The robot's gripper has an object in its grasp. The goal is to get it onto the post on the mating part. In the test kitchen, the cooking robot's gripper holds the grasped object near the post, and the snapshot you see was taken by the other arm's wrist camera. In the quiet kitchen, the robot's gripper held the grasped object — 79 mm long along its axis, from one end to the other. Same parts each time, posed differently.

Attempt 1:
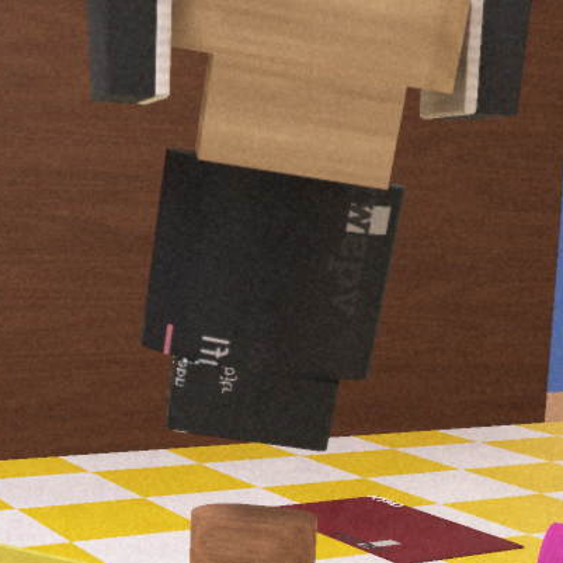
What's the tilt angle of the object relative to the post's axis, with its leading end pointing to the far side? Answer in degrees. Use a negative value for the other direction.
5.4

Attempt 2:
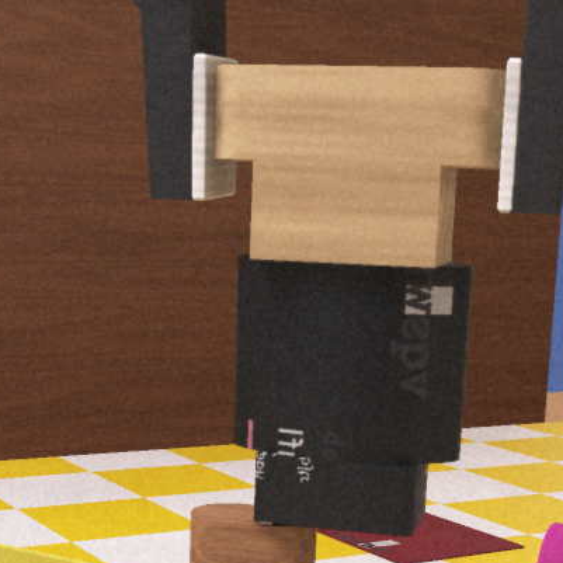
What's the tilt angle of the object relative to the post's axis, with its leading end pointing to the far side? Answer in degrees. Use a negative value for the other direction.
0.0

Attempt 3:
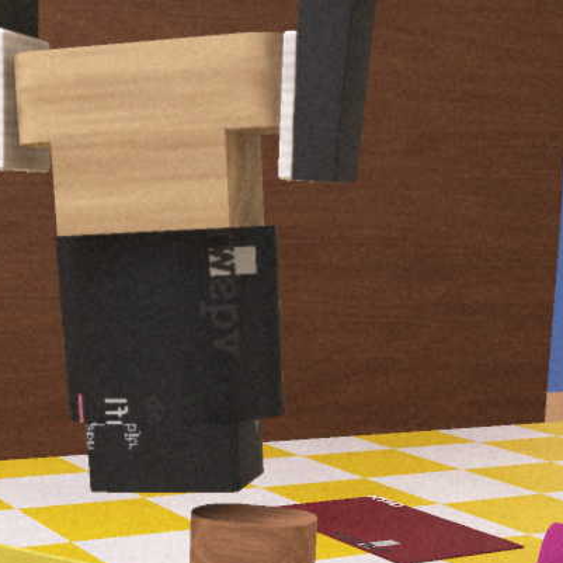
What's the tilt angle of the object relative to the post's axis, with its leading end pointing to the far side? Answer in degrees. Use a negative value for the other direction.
-2.0

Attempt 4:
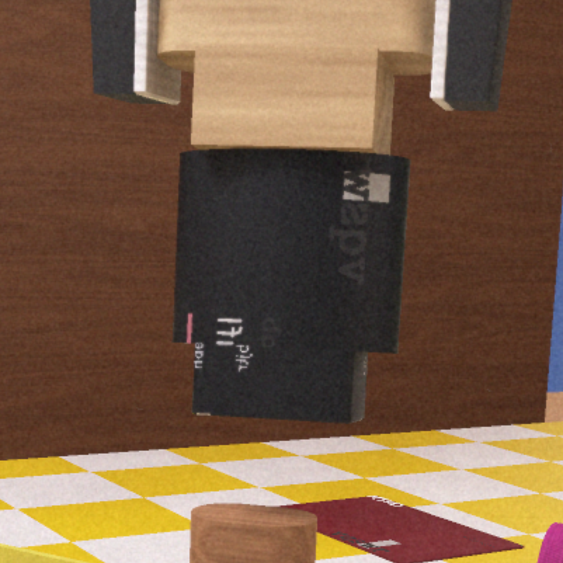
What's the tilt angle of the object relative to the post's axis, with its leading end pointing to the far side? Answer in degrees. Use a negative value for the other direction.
-6.6

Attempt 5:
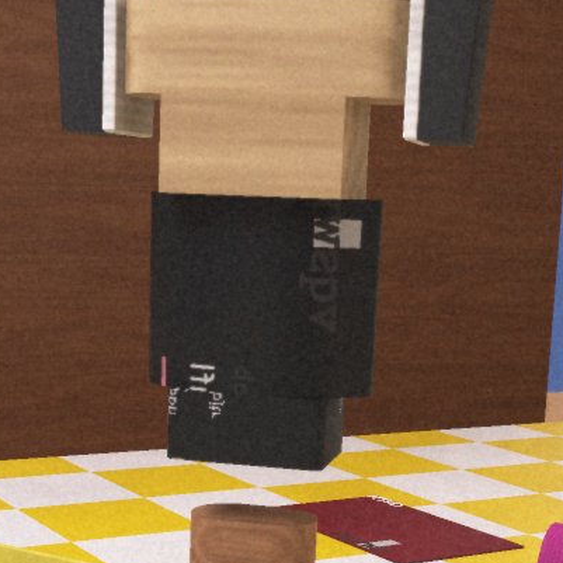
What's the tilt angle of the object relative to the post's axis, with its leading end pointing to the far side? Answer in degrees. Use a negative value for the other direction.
0.0

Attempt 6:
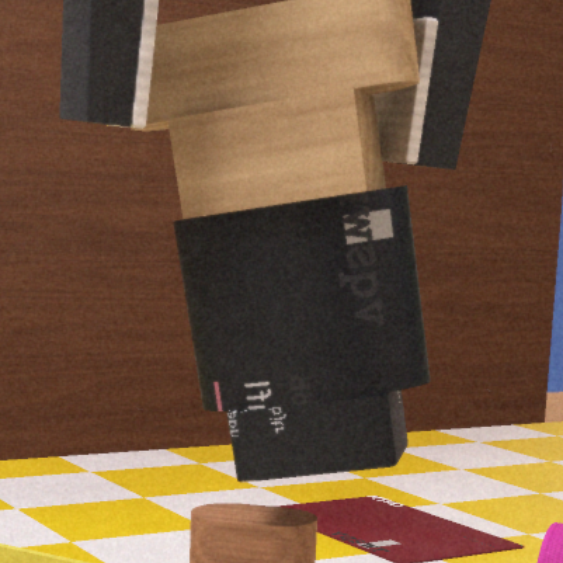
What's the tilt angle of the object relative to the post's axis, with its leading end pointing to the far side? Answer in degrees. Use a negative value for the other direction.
-0.9

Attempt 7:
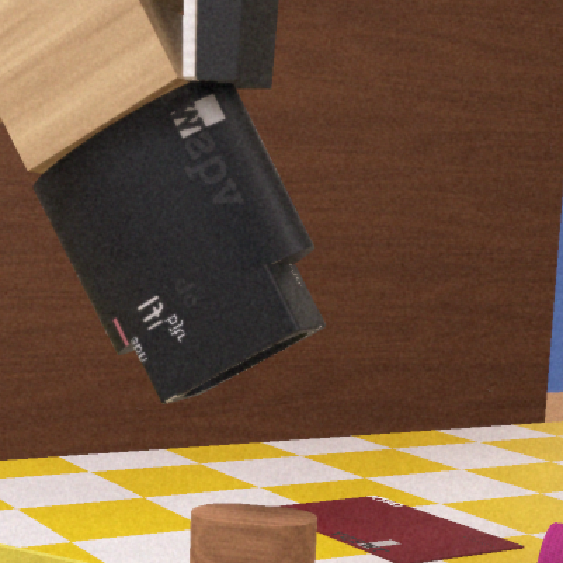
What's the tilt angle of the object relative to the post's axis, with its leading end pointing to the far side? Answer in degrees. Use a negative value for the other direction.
-12.3

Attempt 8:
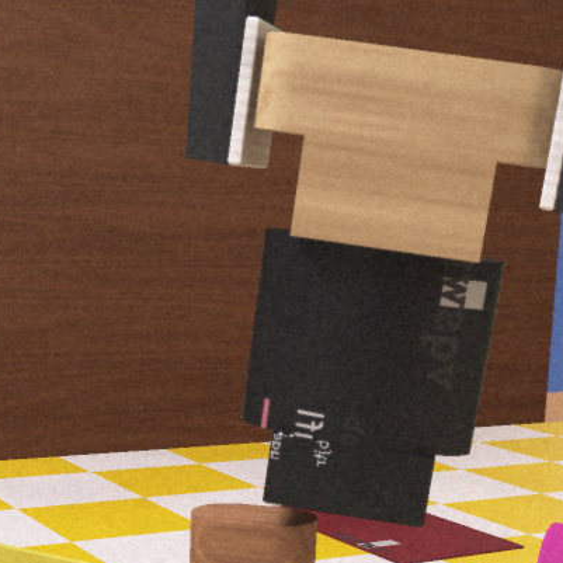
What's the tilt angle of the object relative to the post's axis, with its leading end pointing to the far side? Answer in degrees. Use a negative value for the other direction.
1.3
